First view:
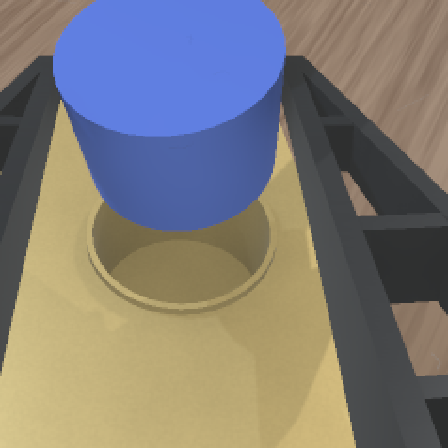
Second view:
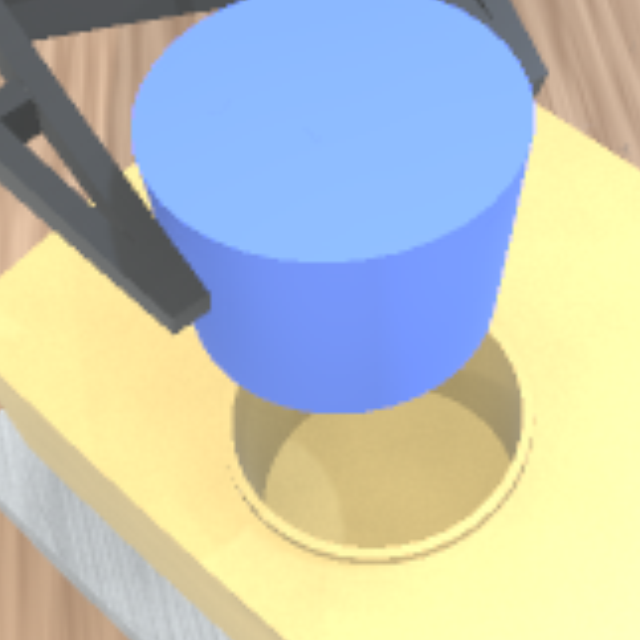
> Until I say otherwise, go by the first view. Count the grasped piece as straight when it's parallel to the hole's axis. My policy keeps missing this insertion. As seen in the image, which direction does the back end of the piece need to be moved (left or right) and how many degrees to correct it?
Right, 6 degrees

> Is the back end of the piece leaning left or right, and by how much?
Left, 6°

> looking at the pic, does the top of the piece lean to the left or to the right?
left

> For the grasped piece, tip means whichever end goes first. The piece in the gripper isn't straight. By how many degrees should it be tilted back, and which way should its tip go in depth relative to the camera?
3°, tip toward the camera

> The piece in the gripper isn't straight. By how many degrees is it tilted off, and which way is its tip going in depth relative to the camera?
3°, tip away from the camera

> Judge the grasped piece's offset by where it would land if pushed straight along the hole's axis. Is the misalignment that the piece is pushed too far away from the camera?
No
